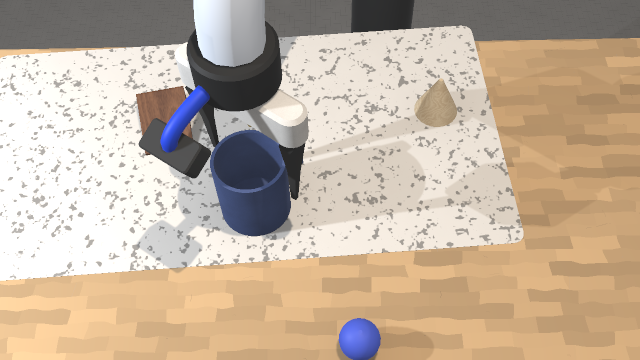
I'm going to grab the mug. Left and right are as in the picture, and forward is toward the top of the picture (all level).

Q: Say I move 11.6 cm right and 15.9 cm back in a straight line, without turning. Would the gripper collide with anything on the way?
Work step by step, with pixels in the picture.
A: Path of the gripper's tip: [254, 171] to [377, 321]
Height above the table: 5.6 cm to 5.6 cm
After 1.3 cm, a finger hits the mug at [220, 141].
Answer: Yes.
